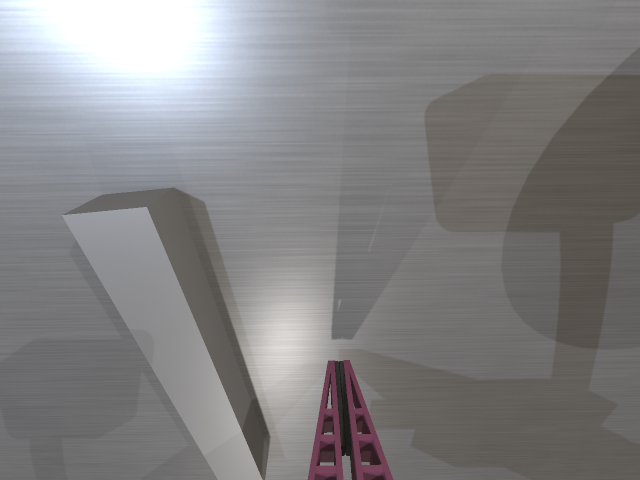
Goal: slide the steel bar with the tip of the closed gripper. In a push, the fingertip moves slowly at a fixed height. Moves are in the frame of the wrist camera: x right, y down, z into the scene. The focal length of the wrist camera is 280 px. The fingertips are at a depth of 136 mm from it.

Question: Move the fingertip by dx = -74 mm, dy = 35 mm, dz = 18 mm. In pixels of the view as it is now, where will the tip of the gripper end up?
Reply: (201, 414)

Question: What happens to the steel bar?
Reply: It slides, and turns clockwise by about 20° (seen from above).

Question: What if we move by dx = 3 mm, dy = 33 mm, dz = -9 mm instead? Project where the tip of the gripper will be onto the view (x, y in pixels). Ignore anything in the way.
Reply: (346, 446)
